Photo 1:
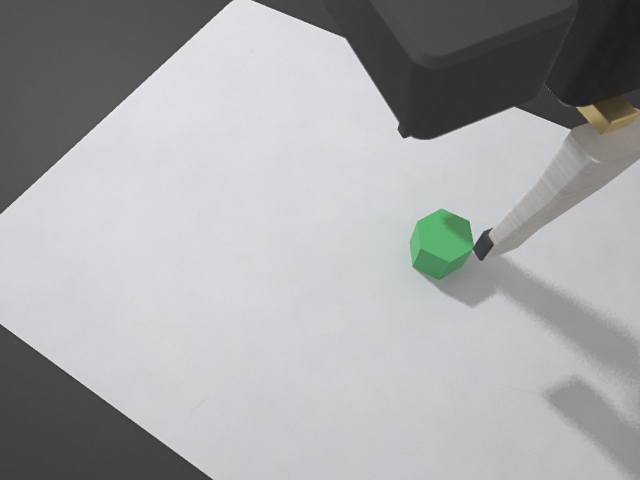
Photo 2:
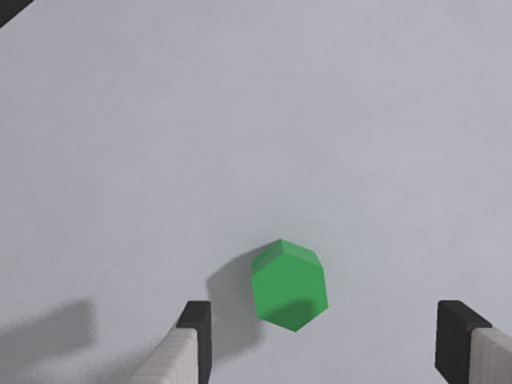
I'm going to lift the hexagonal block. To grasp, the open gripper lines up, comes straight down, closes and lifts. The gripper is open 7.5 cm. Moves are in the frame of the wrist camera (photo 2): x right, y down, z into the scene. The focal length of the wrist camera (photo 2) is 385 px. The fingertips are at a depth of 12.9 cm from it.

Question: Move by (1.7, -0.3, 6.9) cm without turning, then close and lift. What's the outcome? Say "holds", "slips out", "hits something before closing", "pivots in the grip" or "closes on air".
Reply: hits something before closing

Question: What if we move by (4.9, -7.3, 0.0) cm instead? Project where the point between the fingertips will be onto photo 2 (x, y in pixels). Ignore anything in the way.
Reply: (469, 117)

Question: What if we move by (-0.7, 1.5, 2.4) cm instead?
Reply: (296, 348)

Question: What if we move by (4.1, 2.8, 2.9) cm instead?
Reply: (409, 376)

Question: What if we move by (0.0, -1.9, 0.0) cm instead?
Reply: (323, 276)

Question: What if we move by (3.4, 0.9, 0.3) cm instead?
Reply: (421, 356)
